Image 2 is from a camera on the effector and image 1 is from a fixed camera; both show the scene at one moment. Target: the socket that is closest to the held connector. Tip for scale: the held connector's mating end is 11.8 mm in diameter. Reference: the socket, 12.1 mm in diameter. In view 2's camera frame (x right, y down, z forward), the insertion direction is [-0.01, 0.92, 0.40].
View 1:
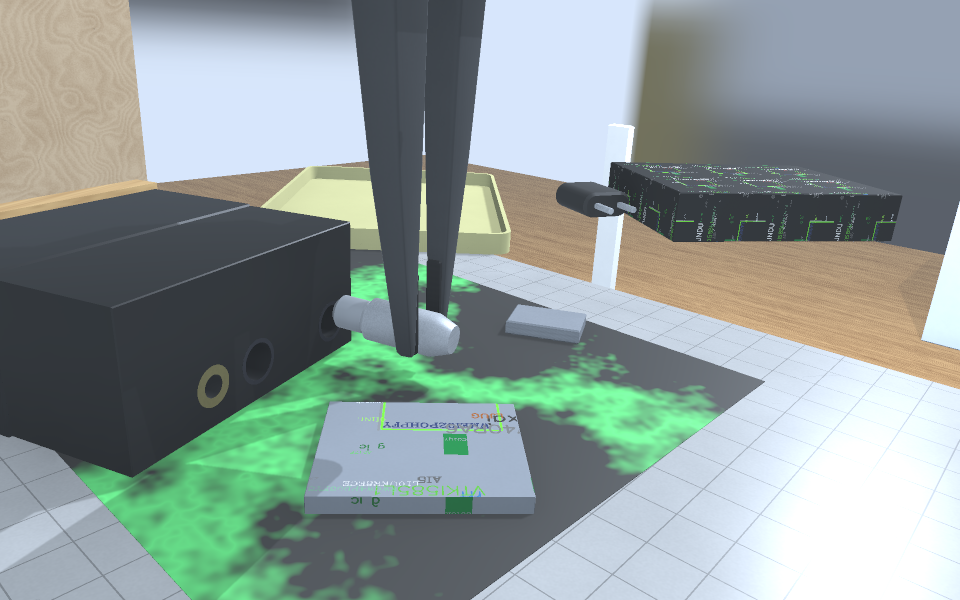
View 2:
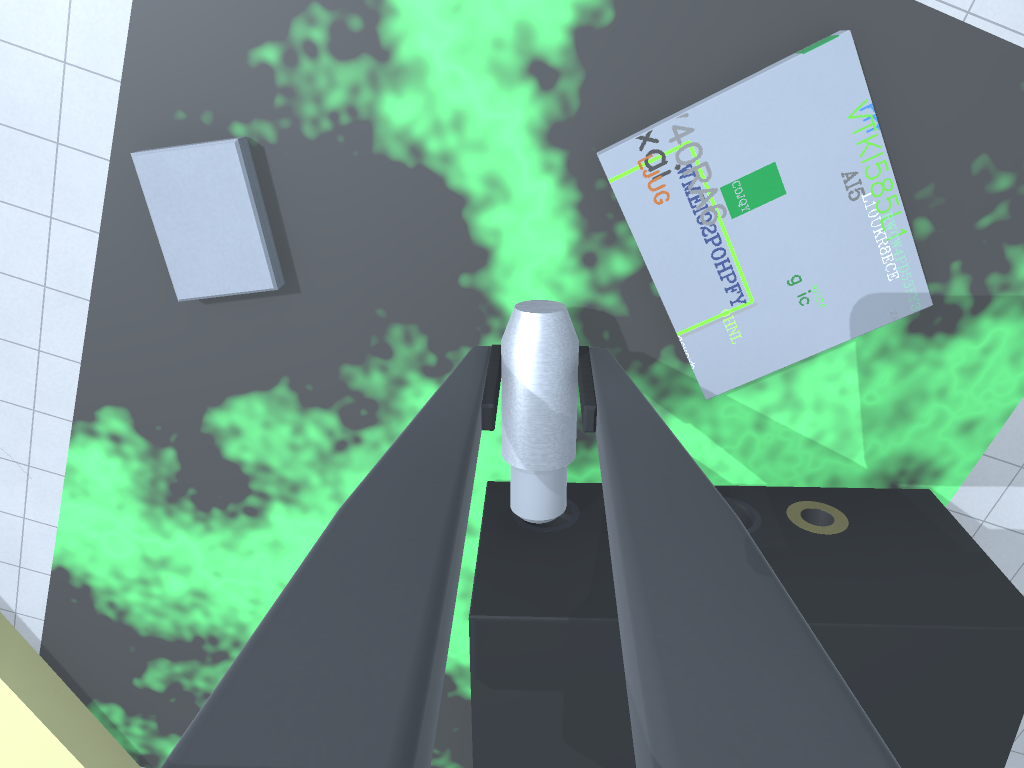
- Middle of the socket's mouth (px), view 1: (330, 321)
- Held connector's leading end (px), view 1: (338, 310)
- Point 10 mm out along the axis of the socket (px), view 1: (354, 326)
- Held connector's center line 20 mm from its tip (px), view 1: (387, 322)
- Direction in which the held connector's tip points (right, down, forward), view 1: [-0.92, -0.22, 0.33]
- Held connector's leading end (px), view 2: (538, 513)
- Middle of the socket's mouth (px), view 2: (545, 512)
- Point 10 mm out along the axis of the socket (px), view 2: (546, 472)
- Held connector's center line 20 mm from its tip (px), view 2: (539, 427)
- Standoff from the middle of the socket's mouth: 2.5 mm
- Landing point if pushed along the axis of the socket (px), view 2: (538, 522)
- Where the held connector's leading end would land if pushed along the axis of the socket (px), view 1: (333, 308)
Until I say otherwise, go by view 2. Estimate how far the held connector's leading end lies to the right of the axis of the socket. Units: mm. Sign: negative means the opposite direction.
-1.6
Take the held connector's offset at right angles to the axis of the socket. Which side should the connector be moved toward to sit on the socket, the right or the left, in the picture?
right
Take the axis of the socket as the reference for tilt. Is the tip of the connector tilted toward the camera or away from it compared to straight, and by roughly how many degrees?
Toward the camera, 3°
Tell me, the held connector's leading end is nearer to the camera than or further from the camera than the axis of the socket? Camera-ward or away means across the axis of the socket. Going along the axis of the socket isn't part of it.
Nearer
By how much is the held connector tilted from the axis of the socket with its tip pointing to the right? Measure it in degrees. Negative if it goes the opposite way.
0
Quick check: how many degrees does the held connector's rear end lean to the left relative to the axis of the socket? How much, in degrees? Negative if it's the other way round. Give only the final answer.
0
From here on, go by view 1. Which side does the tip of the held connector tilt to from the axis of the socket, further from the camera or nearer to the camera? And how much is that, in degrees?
Nearer, 1°
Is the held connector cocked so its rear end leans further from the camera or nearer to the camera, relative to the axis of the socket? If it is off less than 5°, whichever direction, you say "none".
none
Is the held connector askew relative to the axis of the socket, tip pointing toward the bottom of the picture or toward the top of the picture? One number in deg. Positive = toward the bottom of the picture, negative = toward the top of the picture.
-2
